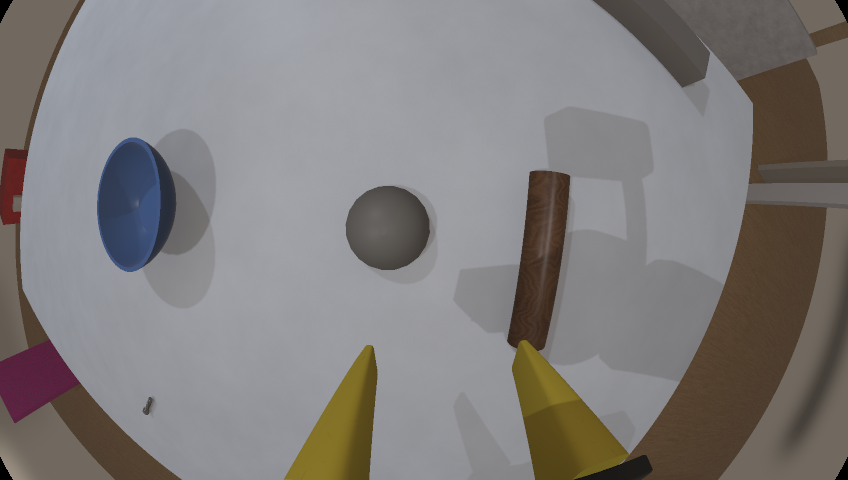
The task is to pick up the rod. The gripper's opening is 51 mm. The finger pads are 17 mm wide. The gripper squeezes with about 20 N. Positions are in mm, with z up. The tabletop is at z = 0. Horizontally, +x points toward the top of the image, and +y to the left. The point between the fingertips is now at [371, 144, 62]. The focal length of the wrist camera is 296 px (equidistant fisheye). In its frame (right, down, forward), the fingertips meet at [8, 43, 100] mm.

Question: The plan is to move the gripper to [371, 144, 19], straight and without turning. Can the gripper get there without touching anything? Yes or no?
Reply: Yes
